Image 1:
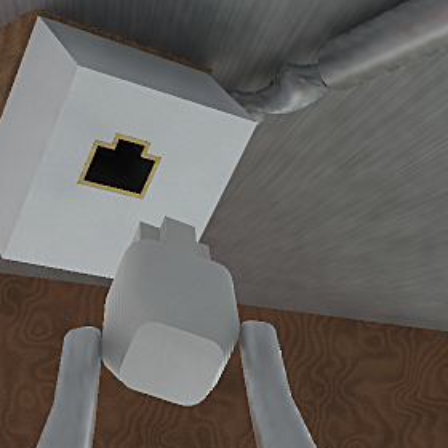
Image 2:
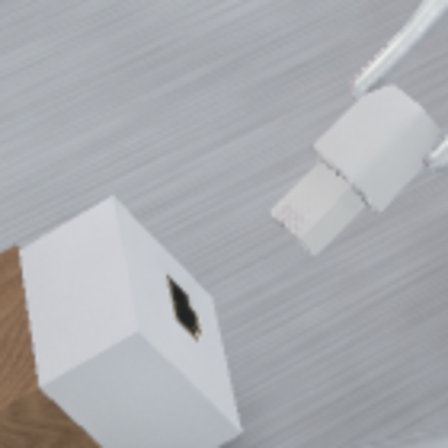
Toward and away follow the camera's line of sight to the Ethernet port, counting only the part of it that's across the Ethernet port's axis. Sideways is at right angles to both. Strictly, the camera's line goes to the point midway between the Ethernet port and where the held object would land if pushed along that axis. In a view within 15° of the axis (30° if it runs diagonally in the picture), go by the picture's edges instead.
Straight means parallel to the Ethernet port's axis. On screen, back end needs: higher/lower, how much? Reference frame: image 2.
Lower, 15°
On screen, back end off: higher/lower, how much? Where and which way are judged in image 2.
Higher, 15°
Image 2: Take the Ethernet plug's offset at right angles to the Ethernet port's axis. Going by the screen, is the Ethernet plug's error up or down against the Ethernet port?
The error is up on the screen.
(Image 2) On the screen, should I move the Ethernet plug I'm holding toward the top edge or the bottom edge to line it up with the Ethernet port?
bottom
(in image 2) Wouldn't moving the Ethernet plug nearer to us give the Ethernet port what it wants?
Yes
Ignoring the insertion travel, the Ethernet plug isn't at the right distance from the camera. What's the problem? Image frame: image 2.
It's too far from the camera.
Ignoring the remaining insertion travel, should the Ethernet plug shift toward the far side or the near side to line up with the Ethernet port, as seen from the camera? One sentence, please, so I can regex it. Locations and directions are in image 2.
It should shift toward the near side.
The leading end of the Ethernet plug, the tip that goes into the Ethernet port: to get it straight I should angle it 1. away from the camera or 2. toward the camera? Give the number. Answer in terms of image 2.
1
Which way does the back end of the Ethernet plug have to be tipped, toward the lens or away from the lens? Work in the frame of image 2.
Toward the lens
